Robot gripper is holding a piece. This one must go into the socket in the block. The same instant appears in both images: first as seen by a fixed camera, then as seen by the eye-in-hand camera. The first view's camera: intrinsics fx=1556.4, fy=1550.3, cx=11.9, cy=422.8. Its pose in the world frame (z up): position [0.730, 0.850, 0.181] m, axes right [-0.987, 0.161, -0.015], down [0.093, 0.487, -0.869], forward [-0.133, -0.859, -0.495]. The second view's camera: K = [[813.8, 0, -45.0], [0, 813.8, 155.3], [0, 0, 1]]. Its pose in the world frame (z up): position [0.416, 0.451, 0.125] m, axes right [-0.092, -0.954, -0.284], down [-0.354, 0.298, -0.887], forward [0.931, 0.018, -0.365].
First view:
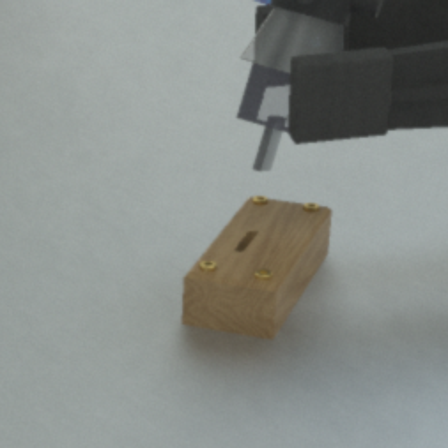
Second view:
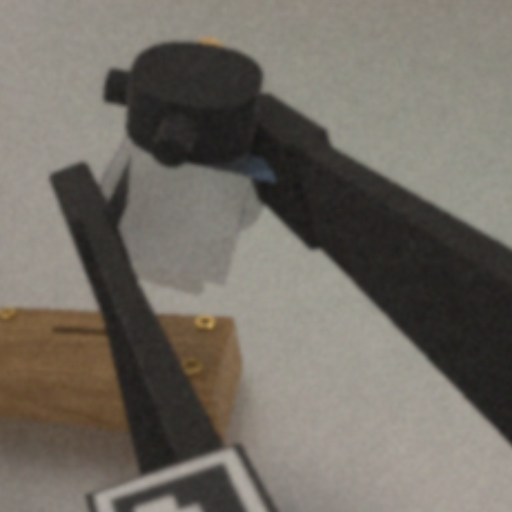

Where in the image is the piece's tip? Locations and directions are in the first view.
[261, 169]
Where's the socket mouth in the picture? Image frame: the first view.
[245, 240]
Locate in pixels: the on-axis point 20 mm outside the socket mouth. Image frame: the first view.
[249, 177]
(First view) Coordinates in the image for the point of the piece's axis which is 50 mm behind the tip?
[311, 7]
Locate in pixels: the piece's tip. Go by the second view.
[168, 283]
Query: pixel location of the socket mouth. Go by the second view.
[81, 330]
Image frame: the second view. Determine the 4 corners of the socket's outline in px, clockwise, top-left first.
[54, 325], [113, 328], [109, 335], [50, 332]
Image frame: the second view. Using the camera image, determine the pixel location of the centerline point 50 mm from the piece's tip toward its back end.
[190, 117]
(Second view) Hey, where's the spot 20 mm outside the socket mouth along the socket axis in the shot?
[63, 266]
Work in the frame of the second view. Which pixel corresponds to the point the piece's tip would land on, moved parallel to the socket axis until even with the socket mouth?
[178, 328]
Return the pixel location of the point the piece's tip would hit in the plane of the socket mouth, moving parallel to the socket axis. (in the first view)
[258, 210]
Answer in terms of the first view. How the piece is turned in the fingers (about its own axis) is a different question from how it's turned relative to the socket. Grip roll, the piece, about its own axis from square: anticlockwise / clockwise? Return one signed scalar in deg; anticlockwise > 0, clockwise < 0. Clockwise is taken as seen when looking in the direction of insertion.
-34
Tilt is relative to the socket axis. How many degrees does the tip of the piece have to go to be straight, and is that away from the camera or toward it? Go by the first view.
15°, away from the camera
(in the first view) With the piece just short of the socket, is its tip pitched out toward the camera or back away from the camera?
Out toward the camera
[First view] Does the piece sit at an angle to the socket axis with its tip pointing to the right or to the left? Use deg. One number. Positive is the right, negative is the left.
-13
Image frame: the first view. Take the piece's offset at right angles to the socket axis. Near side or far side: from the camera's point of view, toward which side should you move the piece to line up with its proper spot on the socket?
Near side
